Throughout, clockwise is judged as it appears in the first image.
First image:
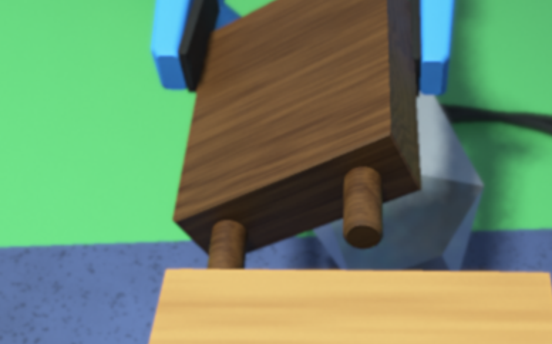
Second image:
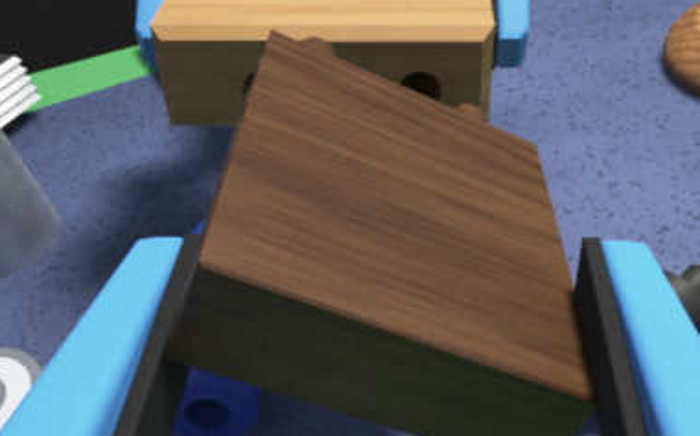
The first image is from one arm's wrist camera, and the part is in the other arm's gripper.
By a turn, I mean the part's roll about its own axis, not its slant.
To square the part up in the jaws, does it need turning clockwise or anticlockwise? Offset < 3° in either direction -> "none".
clockwise
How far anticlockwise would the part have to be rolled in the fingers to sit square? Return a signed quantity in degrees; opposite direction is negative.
-25
